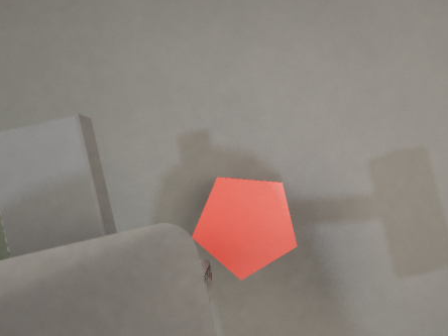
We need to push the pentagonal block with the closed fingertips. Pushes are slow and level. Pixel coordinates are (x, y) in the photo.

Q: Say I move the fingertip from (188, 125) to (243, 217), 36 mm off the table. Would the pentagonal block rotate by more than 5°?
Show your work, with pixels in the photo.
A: In the photo, it goes mostly down.
The center of mass is at (247, 219).
The push's line passes through the center of mass.
Pushing down, through the center of mass, slides it with almost no turn.
Answer: No.
